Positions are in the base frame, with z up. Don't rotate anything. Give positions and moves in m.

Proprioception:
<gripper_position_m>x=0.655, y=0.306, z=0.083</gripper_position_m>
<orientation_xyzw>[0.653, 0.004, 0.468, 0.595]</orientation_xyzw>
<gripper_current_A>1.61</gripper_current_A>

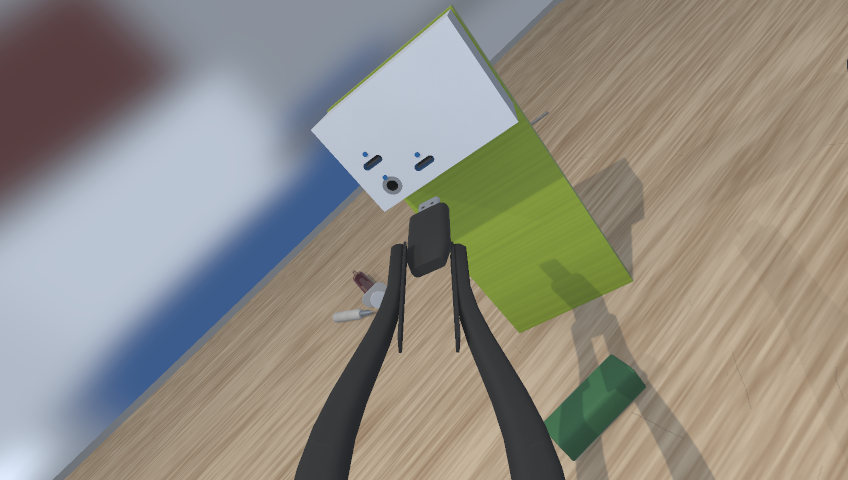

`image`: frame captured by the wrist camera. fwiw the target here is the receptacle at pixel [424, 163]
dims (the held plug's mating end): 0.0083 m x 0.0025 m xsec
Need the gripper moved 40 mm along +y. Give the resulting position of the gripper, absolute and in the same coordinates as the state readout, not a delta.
x=0.655, y=0.346, z=0.083
